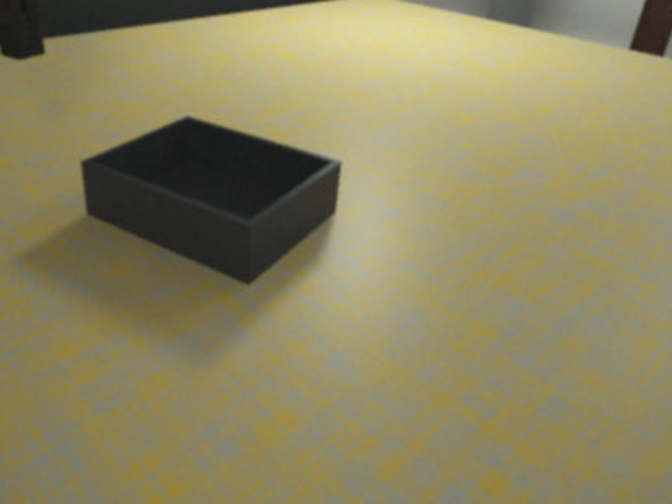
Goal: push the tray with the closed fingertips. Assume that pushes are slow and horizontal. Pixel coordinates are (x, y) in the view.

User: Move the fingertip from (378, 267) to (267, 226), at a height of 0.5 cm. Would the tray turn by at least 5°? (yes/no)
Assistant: no
